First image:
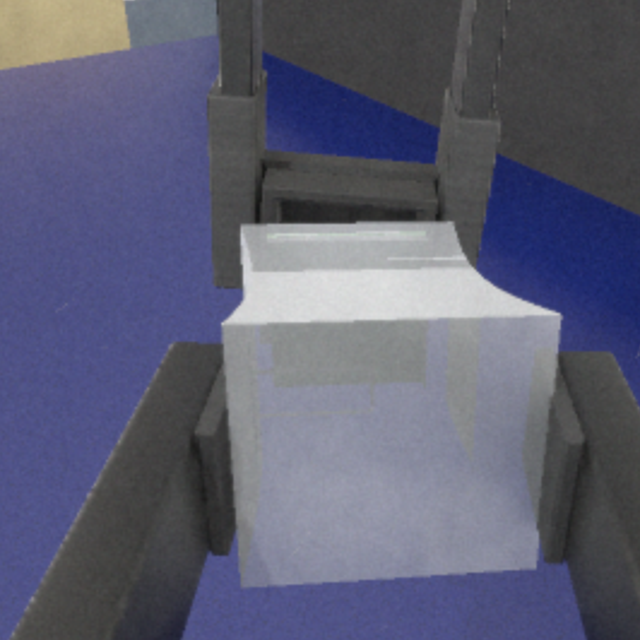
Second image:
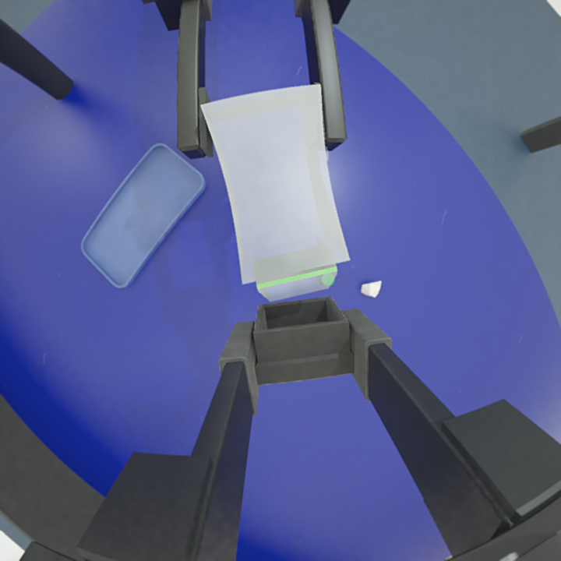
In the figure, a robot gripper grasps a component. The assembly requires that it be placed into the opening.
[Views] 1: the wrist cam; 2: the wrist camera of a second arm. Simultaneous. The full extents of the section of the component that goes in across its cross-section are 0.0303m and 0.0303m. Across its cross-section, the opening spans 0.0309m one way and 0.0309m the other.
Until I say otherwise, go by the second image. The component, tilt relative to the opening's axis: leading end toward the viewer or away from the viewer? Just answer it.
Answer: away

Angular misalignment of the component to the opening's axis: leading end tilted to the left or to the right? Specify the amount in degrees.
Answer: 4 degrees right

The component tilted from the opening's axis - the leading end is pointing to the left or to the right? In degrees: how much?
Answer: 4 degrees right

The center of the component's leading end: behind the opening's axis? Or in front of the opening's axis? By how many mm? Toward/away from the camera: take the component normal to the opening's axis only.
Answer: 0.0 mm

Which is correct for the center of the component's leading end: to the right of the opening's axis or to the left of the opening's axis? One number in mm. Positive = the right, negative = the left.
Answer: 0.0

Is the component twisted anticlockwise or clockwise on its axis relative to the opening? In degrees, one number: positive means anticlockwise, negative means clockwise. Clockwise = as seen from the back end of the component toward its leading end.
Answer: 4

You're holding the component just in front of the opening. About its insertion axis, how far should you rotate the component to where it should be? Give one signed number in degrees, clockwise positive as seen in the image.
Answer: +4°
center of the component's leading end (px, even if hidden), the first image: [343, 300]
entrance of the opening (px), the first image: [344, 276]
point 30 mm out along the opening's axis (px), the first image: [342, 337]
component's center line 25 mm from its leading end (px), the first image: [355, 336]
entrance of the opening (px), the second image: [297, 311]
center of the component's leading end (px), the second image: [294, 283]
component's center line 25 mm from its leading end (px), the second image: [283, 227]
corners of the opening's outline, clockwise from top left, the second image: [264, 305], [326, 298], [339, 319], [261, 328]
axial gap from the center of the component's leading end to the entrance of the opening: 12.8 mm
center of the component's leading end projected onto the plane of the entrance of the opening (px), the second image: [297, 311]
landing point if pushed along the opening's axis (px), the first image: [344, 275]
